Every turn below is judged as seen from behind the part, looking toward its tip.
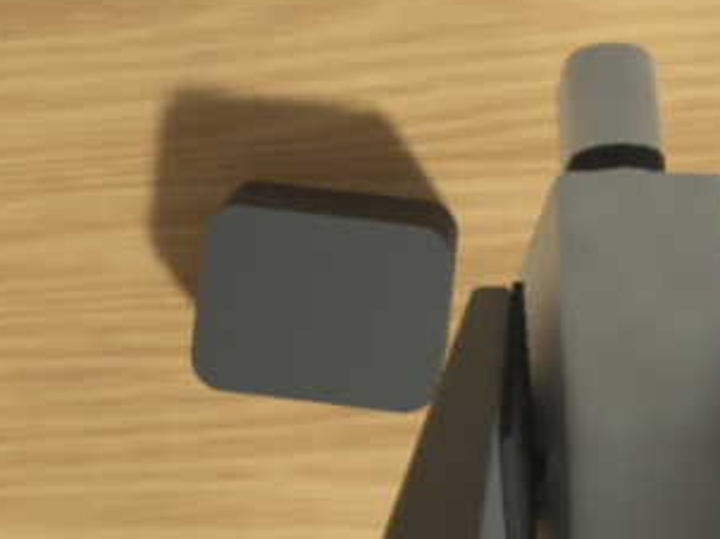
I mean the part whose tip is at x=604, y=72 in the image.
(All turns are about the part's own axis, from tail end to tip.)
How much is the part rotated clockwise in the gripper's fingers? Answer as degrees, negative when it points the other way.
+11.3
